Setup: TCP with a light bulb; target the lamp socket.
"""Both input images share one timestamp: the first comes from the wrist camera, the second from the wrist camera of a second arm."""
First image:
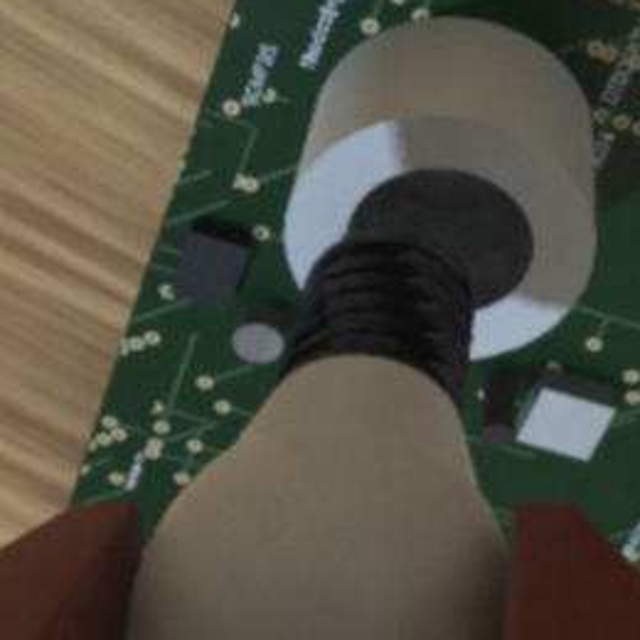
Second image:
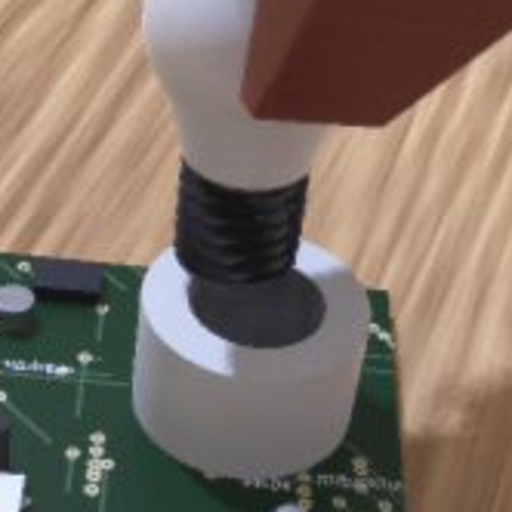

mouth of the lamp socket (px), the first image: x=440, y=244
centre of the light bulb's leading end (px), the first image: x=391, y=292
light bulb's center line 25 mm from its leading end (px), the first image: x=337, y=560
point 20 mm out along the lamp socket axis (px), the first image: x=416, y=432
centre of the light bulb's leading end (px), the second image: x=235, y=255
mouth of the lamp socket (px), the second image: x=257, y=301
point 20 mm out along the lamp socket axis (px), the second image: x=280, y=154
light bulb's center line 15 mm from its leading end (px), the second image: x=248, y=142
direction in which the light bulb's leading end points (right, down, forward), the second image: [-0.11, 0.77, 0.63]
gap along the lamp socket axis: 4 mm
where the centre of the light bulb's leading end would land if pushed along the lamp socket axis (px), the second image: x=231, y=282
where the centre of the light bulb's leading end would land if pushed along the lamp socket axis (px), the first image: x=396, y=260
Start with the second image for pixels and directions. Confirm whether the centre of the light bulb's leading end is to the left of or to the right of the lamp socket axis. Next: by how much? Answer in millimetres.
left, 3 mm
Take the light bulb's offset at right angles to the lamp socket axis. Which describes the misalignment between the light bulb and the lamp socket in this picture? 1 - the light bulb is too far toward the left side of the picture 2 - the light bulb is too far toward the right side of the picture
1
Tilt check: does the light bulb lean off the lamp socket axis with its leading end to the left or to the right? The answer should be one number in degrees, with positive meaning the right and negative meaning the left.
+1
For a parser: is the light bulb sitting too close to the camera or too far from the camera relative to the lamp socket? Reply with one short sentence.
It is too far from the camera.
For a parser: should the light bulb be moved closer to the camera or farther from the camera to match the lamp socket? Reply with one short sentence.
It should be moved closer to the camera.
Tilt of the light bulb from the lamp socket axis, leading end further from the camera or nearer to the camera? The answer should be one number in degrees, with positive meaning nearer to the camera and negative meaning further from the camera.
+1
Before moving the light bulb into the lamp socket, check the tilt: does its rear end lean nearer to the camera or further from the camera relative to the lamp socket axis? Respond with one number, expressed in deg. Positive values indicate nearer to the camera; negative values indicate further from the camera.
-1
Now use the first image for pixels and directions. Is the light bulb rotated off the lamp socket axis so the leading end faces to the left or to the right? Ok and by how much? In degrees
right, 1°
